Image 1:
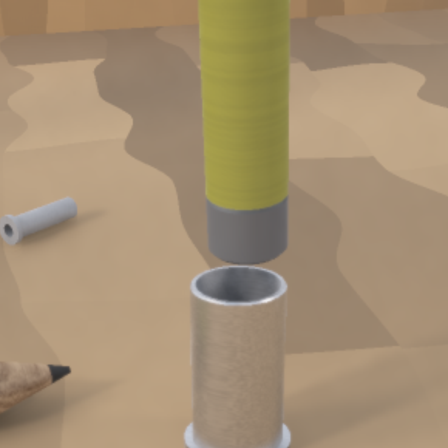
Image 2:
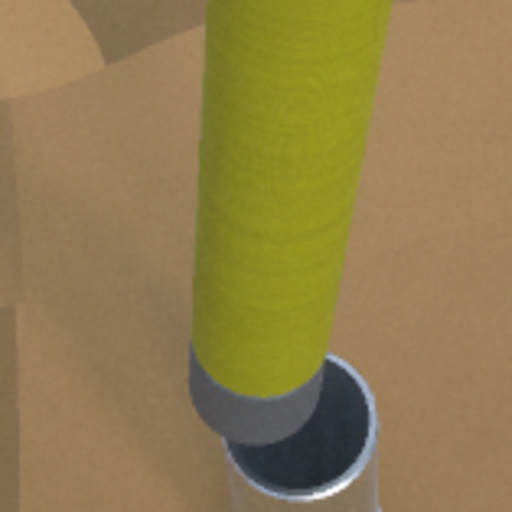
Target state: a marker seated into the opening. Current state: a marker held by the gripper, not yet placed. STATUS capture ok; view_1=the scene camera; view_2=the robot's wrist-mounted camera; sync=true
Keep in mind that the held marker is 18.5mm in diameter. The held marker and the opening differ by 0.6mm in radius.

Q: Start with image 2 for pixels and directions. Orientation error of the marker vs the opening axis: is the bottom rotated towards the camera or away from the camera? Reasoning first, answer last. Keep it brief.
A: If it were straight, the marker would be seen about 29° from end-on
It's seen about 27° from end-on
Its top leans 29 - 27 = 2° towards the camera, so its bottom points away from the camera
=> Away
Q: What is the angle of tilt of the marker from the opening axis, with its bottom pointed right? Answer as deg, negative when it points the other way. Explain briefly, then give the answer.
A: Bottom at (254, 382)
50 mm back along its center line: (279, 165)
If it were straight, that would be at (231, 156)
The difference has a component of 47.5 px right
At about 8.76 px/mm, that's 47.5 / 8.76 = 5.4 mm
Its top leans asin(5.4 / 50) = 6° that way, so its bottom points left
=> -6
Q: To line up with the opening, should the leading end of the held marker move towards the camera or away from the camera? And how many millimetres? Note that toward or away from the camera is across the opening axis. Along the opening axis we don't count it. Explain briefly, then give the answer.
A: Image 2: bottom at (254, 382), opening at (300, 418)
Image 1: bottom at (247, 247), opening at (238, 283)
Let g be the gap along the axis, d the offset away from image 2's camera, and s the offset to the right in image 2
s ≈ -6.0 mm
In image 2 it looks 5.0 mm out along the axis: 0.46 g + 0.89 d + 0.03 s = 5.0
In image 1 it looks 8.3 mm out along the axis: 0.92 g + 0.03 d - 0.4 s = 8.3
Solving: g = 6.3 mm, d = 2.5 mm
=> Towards, 2.5 mm
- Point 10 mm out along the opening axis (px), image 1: (238, 242)
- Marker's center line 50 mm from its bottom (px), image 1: (244, 31)
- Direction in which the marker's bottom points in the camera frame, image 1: [0.07, 0.82, 0.56]
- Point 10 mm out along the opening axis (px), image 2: (297, 382)
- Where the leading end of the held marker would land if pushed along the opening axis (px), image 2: (256, 405)
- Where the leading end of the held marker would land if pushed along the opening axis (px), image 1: (247, 273)
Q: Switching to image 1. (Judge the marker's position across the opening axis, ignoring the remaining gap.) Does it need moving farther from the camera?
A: No.
